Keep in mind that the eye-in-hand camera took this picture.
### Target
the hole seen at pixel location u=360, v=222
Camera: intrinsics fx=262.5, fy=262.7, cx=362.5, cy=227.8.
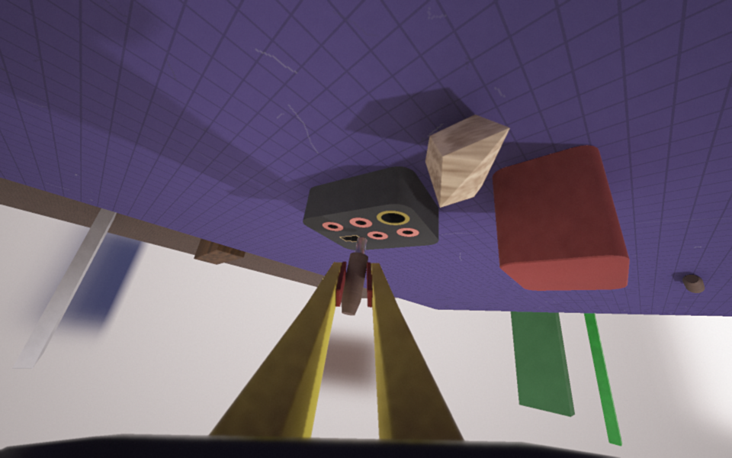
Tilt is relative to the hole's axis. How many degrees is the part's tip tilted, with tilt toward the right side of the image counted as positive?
3.2°
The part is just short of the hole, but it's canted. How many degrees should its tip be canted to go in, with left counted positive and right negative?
+3.2°
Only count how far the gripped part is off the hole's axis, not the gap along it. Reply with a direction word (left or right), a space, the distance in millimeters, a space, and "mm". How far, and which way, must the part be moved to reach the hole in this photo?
left 2.0 mm
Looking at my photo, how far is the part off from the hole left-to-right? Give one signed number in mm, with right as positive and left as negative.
+2.0 mm
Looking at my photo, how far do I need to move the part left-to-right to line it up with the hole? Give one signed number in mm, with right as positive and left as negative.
-2.0 mm
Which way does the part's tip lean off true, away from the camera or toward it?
Away
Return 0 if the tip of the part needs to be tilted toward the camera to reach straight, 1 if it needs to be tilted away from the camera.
0
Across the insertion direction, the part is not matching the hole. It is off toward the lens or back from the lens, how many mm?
Back from the lens, 10.8 mm.
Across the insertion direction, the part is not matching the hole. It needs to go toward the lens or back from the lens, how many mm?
Toward the lens, 10.8 mm.
